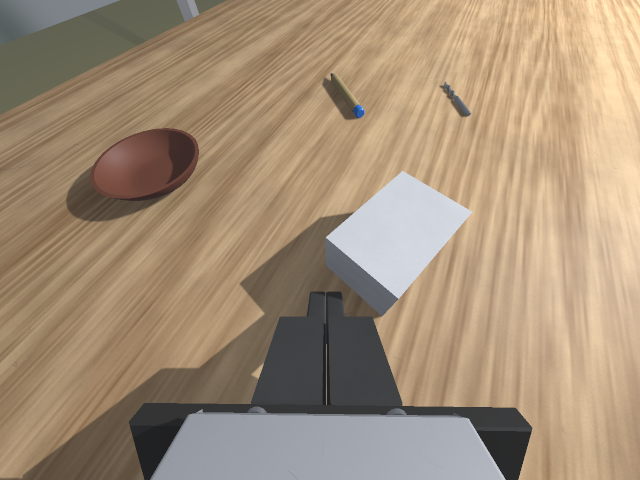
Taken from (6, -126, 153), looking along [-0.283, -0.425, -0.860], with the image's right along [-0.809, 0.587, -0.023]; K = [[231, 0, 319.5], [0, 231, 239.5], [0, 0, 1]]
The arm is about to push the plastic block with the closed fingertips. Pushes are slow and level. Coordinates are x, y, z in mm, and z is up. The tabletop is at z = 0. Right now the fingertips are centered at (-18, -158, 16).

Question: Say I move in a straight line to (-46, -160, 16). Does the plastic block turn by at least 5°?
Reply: No.

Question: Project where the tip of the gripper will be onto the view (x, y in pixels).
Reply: (359, 270)

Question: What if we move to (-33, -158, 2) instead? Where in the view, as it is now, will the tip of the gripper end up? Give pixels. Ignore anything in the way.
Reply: (343, 292)

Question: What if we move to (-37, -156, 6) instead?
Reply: (350, 288)

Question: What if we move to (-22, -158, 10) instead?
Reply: (330, 298)

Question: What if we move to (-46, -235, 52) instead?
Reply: (289, 160)
